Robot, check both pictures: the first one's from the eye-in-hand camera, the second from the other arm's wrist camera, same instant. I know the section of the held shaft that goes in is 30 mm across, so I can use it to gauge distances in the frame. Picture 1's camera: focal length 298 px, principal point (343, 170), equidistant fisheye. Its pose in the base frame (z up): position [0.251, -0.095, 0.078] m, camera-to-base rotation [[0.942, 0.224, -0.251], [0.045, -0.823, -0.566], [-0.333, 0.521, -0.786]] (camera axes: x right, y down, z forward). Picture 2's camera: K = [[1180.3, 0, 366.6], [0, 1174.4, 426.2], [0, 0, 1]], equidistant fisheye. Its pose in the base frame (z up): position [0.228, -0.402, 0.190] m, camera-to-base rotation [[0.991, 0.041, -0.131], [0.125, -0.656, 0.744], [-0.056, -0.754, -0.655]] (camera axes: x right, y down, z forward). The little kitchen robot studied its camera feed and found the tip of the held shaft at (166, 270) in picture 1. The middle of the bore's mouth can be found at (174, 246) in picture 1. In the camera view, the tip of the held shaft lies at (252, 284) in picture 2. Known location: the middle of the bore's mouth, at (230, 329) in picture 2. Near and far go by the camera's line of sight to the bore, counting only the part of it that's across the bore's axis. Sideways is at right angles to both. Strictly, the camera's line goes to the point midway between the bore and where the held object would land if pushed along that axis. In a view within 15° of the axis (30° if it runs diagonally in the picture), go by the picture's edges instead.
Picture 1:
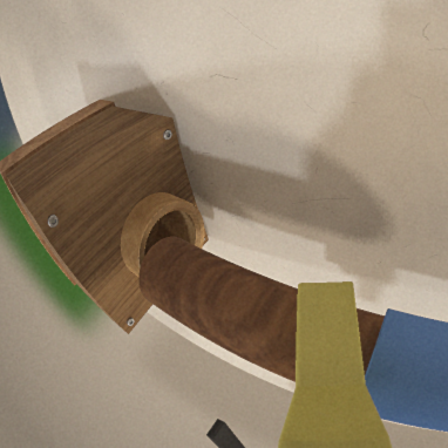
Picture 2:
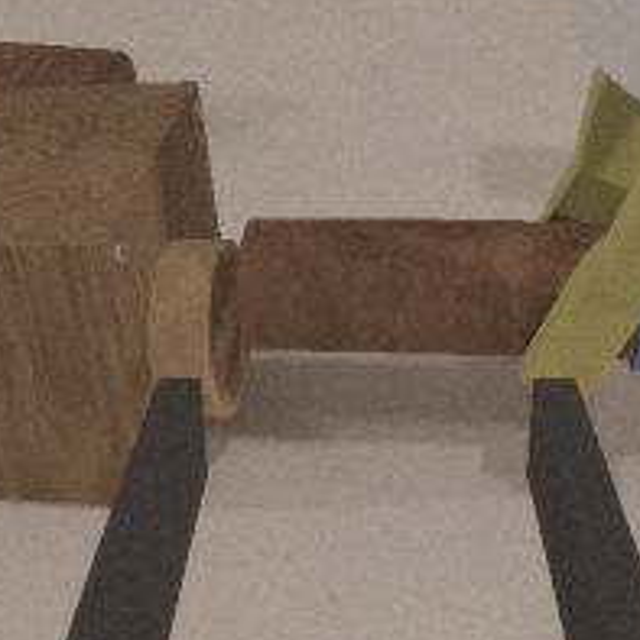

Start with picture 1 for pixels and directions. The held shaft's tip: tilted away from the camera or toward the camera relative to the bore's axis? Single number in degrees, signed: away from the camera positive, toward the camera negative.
1
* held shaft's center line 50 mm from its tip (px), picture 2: (475, 287)
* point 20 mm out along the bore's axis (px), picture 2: (315, 331)
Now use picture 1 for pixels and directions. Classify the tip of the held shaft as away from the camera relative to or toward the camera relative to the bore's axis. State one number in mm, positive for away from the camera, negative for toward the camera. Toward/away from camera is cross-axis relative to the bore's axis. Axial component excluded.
-5.5
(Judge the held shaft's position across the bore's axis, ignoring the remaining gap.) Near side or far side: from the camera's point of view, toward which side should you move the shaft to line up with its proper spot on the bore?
Far side
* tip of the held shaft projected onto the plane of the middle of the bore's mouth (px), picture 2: (224, 283)
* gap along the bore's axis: 6.5 mm
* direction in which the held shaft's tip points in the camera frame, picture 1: [-0.94, -0.21, 0.26]
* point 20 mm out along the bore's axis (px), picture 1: (208, 263)
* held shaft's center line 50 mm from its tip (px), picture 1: (270, 324)
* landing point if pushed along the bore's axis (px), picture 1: (156, 264)
